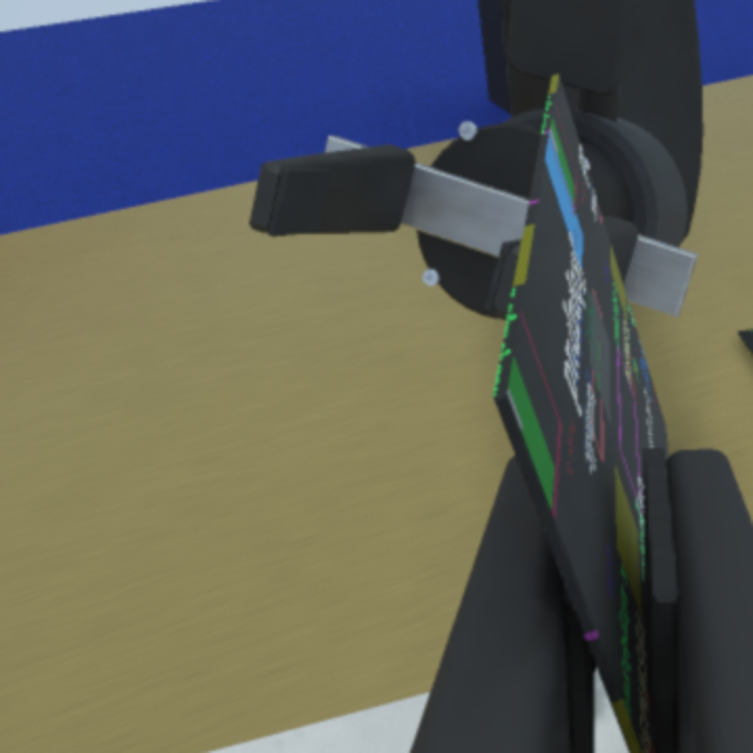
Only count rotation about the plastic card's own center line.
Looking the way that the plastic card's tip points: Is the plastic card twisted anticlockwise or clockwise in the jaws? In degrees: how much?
15° anticlockwise
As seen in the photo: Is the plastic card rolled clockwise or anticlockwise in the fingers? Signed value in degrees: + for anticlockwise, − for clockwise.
15
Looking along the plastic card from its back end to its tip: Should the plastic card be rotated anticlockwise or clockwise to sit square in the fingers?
clockwise
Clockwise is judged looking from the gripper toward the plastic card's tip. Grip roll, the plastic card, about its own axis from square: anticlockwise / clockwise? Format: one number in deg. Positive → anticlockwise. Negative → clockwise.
15
